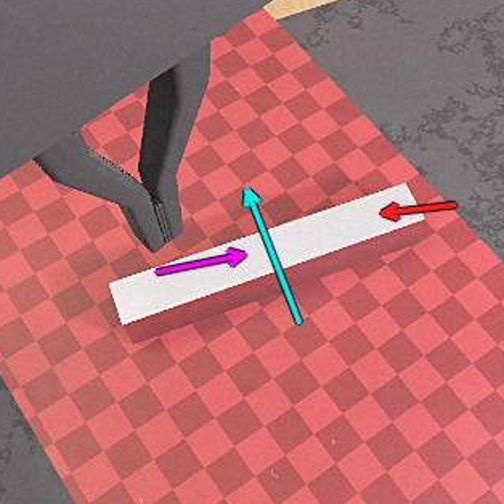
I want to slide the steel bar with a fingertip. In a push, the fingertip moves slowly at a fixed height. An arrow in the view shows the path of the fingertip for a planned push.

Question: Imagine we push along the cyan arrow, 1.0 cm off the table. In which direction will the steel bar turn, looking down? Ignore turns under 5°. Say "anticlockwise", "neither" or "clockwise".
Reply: anticlockwise
